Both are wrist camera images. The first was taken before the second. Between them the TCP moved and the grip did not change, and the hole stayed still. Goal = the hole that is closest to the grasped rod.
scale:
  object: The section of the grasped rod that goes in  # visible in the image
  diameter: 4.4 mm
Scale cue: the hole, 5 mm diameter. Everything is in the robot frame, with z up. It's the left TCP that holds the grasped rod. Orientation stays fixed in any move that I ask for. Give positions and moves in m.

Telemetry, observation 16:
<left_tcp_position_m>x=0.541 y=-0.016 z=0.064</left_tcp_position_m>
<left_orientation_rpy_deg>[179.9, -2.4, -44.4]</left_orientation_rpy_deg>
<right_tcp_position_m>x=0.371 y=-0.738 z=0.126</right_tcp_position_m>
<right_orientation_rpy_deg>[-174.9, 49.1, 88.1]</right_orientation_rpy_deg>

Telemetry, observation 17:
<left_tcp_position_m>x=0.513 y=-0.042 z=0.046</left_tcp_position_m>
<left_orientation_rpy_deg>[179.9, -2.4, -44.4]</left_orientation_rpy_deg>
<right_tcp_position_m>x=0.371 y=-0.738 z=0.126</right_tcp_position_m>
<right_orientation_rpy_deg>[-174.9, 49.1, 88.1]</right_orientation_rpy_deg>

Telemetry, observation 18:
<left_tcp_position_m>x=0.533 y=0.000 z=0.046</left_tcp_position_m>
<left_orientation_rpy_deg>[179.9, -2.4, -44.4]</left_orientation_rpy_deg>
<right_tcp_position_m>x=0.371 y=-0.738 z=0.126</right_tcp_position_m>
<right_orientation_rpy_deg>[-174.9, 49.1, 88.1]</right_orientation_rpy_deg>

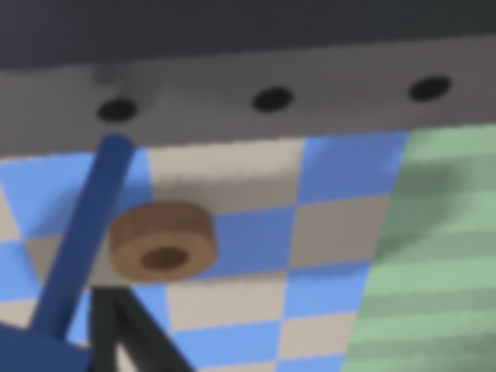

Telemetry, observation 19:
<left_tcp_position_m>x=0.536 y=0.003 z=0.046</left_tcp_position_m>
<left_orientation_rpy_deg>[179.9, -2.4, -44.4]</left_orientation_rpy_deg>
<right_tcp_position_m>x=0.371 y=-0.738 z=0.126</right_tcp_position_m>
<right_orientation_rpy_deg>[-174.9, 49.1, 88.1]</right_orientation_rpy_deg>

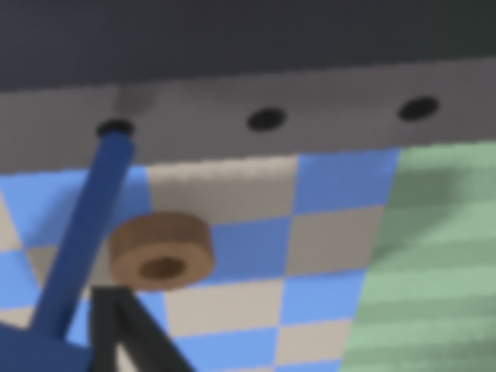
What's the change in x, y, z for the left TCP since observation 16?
x=-0.005 y=0.019 z=-0.018
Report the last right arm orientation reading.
[-174.9, 49.1, 88.1]
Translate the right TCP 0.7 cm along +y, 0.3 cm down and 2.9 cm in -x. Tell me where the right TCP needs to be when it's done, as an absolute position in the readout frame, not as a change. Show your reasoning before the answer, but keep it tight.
Now at x=0.371 y=-0.738 z=0.126
Move by x=-0.029 y=0.007 z=-0.003
x: 0.371 - 0.029 = 0.342
y: -0.738 + 0.007 = -0.731
z: 0.126 - 0.003 = 0.123
=> x=0.342 y=-0.731 z=0.123
